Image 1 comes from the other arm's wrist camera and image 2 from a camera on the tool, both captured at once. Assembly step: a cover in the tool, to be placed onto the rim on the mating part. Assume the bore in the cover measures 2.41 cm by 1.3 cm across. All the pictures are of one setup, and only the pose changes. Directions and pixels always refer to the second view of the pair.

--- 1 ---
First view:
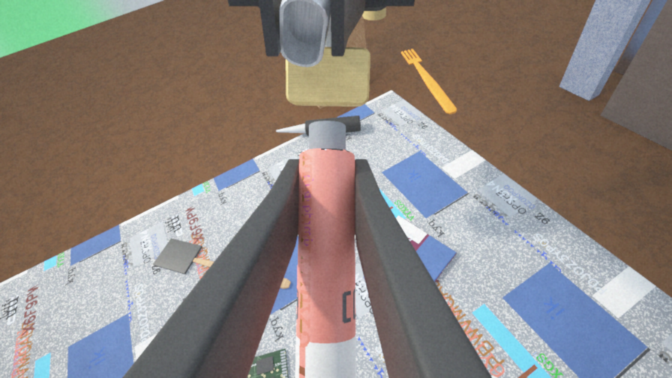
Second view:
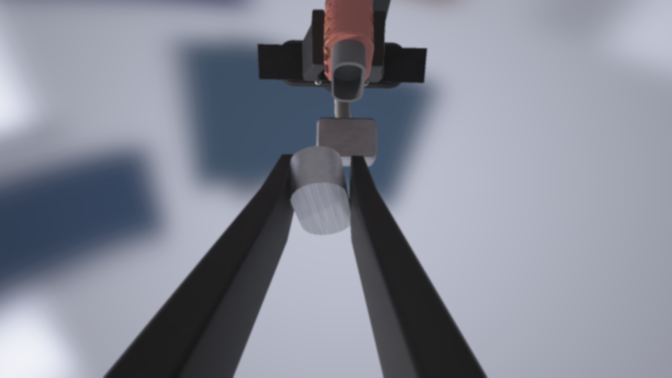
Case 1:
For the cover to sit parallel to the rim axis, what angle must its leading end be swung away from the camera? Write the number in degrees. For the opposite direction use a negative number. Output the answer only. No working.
-21
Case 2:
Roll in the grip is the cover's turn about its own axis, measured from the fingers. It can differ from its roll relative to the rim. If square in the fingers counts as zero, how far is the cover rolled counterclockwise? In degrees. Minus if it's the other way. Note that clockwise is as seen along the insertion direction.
+9
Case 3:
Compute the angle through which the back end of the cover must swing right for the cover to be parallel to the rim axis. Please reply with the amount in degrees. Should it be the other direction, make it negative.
-6
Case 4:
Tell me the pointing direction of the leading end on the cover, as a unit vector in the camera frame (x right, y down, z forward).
[-0.11, -0.77, 0.63]
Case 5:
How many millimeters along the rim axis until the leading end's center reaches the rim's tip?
32.5 mm

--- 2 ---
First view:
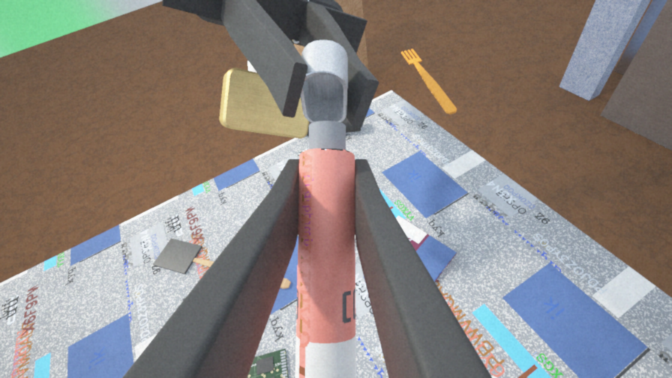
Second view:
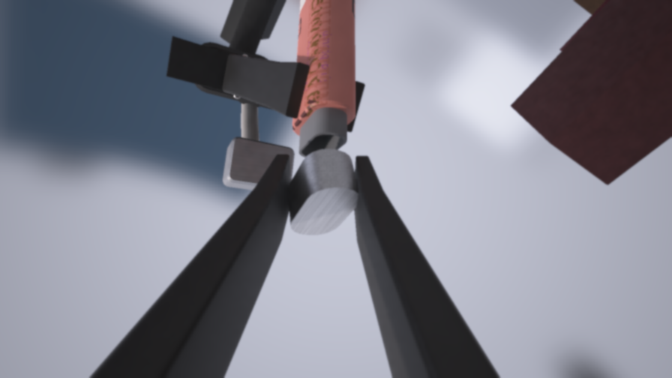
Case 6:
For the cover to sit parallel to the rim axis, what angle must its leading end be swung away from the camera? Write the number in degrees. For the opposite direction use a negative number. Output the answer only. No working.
-18
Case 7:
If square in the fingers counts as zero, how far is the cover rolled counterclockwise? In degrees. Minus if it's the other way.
-25
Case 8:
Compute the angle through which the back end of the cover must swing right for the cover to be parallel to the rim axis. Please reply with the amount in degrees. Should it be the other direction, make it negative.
-8
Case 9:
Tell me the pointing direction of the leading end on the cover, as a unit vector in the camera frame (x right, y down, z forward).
[-0.15, -0.80, 0.57]
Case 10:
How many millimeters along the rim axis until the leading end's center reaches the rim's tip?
11.1 mm

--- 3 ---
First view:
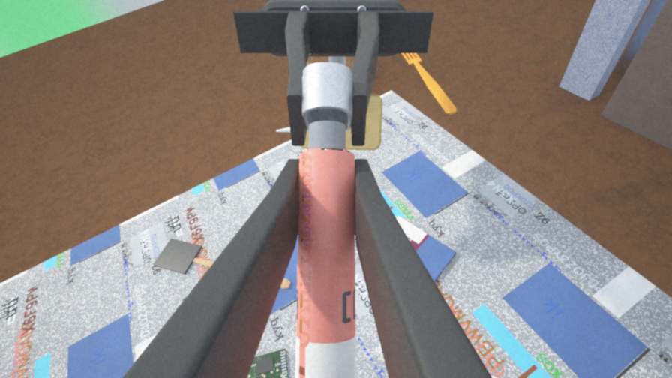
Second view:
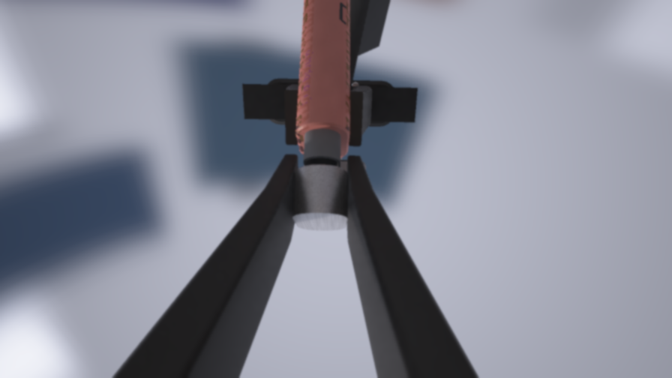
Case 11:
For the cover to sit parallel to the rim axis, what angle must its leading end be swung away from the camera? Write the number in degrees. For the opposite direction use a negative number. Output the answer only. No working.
0
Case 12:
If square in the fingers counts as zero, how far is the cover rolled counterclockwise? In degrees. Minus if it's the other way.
0
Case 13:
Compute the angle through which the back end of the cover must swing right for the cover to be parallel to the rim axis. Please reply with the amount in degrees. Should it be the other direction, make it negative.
0
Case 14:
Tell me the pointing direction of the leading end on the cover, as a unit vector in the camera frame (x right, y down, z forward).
[0.01, -0.95, 0.32]
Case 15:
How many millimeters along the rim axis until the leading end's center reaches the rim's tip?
3.3 mm

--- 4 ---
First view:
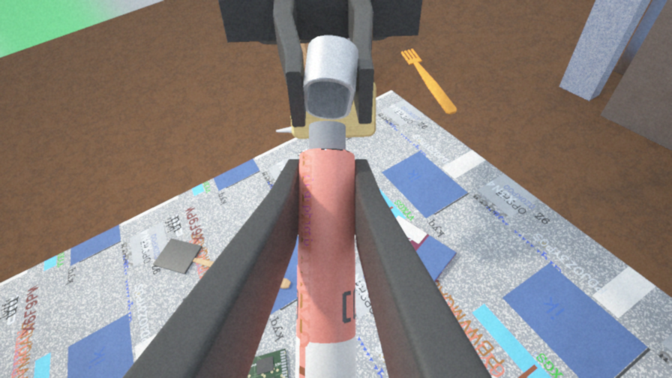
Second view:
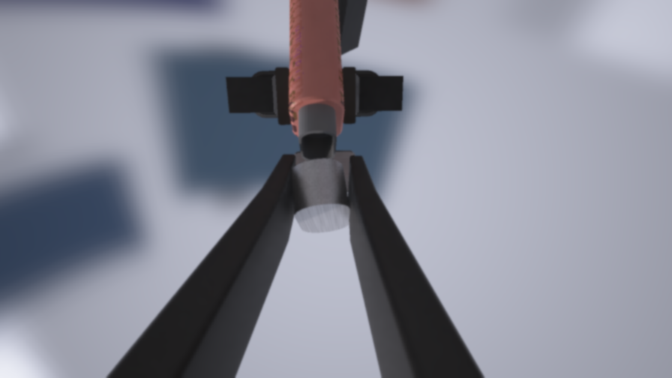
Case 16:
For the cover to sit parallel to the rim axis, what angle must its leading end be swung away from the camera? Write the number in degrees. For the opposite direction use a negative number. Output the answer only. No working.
-6
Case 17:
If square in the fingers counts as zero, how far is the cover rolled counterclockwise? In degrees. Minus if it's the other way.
+4
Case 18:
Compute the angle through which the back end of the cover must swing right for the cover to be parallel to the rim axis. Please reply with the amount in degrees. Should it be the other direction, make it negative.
-5
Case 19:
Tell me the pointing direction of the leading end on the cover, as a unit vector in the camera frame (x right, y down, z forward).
[-0.14, -0.90, 0.41]
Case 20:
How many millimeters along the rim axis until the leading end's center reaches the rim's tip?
8.5 mm

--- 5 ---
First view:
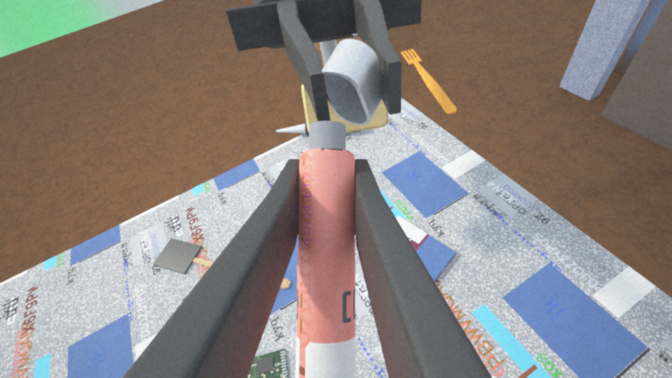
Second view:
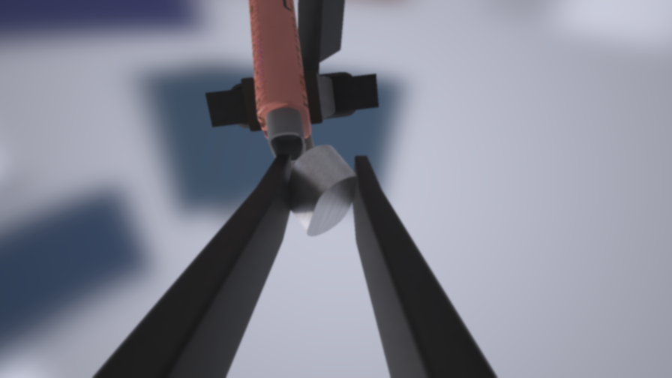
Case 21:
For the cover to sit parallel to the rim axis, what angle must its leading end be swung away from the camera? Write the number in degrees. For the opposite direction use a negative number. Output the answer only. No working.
-14
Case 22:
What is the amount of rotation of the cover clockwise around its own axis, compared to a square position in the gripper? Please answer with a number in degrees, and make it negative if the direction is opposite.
+18
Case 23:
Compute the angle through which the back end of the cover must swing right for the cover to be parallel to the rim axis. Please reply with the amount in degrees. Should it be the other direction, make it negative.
-25
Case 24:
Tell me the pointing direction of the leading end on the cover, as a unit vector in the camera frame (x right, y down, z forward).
[-0.57, -0.69, 0.44]
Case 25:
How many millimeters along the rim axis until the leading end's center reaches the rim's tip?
11.6 mm

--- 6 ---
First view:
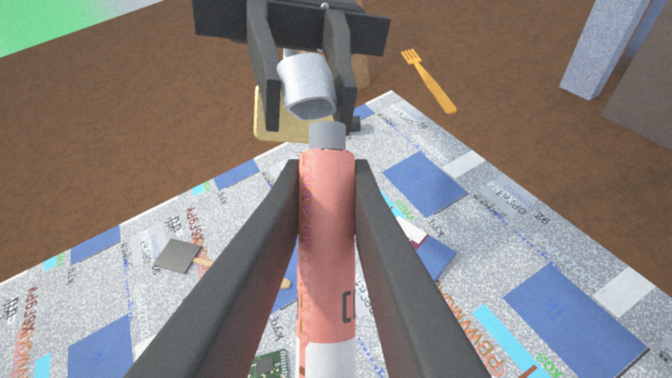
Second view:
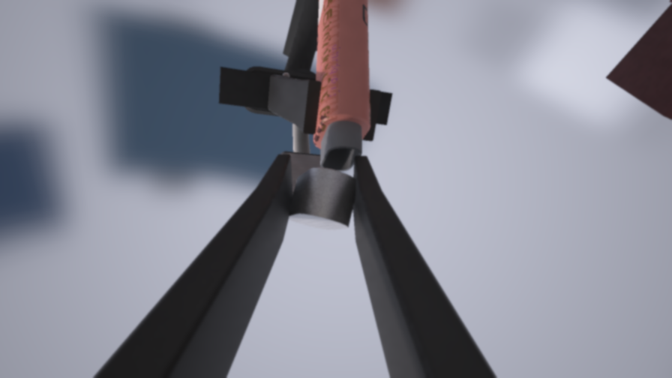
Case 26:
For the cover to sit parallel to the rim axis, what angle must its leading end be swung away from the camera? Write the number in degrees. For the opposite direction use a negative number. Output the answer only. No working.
+3
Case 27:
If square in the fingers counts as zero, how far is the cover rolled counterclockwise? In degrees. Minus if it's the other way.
-22
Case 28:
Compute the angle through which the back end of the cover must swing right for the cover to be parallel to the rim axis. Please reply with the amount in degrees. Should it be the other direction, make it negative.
+13
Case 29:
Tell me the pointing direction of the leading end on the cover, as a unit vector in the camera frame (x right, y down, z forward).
[0.23, -0.94, 0.27]
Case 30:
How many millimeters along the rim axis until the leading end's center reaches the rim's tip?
8.5 mm
